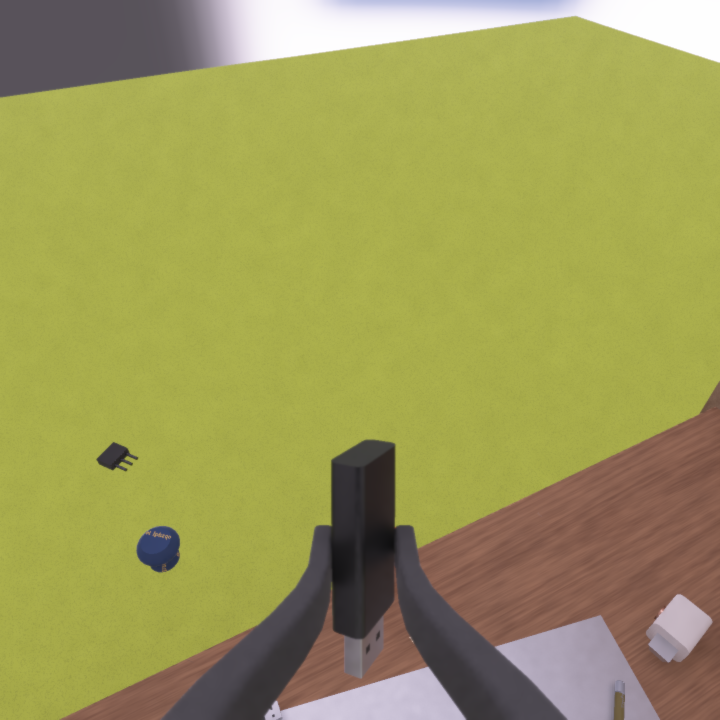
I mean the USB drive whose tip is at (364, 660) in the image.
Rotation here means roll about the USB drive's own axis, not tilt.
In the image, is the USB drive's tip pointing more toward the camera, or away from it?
Away
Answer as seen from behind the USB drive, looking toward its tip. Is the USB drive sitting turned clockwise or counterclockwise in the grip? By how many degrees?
Clockwise, 27°
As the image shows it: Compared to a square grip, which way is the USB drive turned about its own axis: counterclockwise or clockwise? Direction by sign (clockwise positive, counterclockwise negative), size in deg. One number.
27
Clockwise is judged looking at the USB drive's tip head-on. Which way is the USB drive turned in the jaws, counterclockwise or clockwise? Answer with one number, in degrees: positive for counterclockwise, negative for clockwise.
27
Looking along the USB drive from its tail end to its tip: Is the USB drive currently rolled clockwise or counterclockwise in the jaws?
Clockwise
